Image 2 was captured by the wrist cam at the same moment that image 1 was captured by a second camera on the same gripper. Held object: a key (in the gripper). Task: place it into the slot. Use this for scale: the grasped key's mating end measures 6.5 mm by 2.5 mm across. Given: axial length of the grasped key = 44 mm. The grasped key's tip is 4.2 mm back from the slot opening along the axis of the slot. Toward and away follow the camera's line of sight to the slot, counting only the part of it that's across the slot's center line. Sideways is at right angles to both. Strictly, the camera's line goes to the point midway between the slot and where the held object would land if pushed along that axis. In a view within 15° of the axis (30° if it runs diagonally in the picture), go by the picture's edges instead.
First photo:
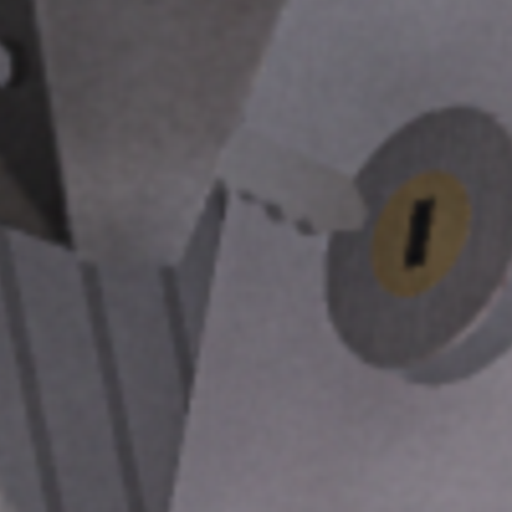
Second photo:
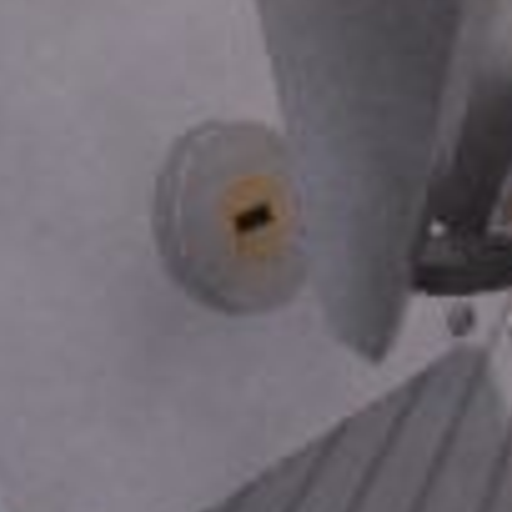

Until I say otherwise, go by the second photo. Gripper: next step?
Swing the key's rear end 2° up in the image, pivoting on its tip. Twist it 11° counterclockwise, as seen from its rear end. Move the key 4.1 mm up in the image and 1.0 mm closer to the camera. Then guide it straight in.
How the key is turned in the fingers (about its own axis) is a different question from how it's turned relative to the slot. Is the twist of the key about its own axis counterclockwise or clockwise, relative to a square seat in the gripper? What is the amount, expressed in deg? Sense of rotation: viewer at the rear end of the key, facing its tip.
31° clockwise
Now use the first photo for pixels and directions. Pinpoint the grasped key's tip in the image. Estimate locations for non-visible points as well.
(355, 220)
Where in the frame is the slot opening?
(419, 233)
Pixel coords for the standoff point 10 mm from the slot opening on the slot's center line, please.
(342, 194)
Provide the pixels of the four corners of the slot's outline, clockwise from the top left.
(413, 201), (435, 196), (425, 266), (403, 269)
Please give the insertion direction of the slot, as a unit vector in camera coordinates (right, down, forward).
[0.78, 0.21, 0.59]
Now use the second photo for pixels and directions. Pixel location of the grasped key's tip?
(280, 249)
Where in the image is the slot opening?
(253, 218)
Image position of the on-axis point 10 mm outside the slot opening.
(301, 217)
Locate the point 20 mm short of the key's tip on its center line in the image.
(385, 256)
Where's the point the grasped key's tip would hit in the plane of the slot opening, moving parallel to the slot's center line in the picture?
(260, 249)
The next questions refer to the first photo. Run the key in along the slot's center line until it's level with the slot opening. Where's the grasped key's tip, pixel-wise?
(387, 236)
